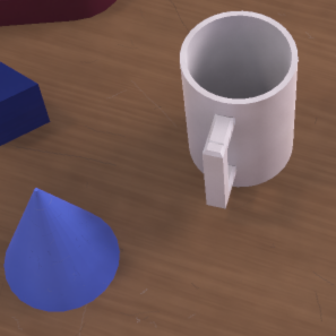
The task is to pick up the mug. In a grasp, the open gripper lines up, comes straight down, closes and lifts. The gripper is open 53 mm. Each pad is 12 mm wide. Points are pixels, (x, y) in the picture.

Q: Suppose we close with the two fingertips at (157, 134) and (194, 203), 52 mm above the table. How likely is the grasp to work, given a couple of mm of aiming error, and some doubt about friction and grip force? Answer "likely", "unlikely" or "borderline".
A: unlikely
